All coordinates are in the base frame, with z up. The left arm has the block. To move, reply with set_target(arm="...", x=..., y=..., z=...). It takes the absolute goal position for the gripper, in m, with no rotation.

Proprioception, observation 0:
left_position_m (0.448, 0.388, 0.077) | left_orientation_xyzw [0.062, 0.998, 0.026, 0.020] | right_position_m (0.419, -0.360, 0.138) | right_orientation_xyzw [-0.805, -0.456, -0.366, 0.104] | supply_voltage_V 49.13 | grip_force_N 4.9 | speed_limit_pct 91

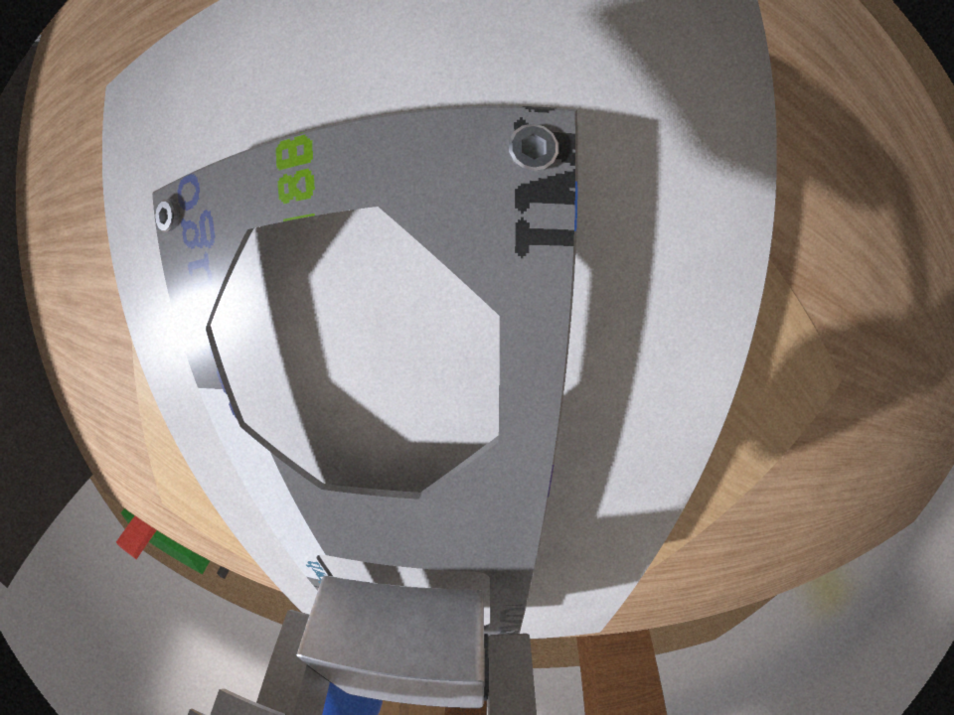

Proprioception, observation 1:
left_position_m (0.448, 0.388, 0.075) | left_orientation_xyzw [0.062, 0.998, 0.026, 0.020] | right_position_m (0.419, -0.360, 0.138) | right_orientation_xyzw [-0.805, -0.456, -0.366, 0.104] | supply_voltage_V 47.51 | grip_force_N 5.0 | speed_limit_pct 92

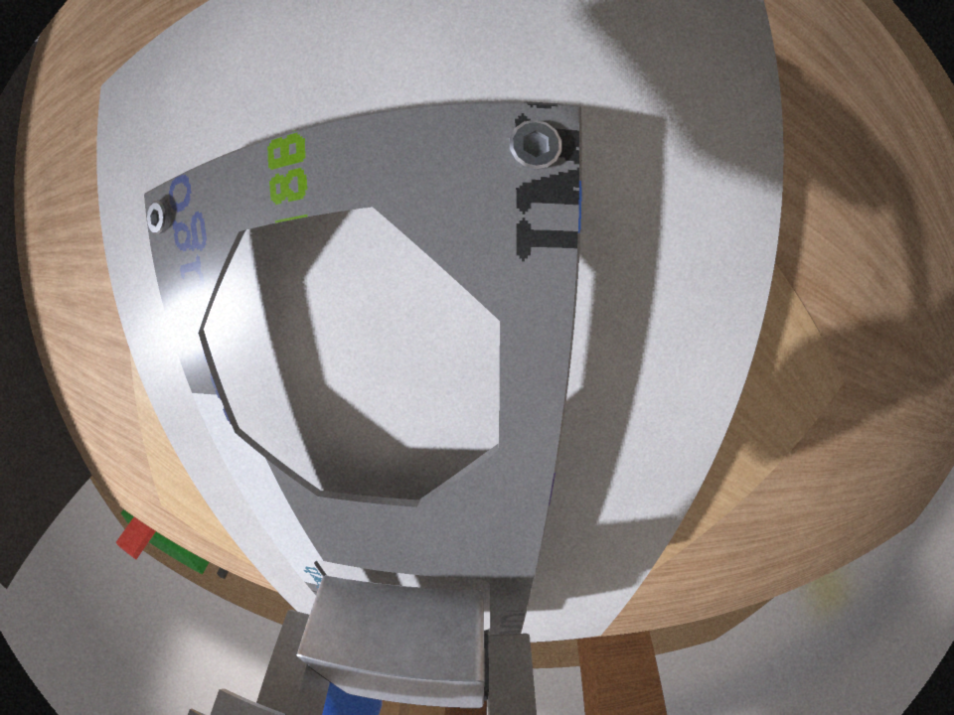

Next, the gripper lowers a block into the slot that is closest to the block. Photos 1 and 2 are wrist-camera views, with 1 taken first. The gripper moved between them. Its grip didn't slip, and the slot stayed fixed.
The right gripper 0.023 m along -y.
set_target(arm="right", x=0.419, y=-0.383, z=0.138)
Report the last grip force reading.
5.0 N
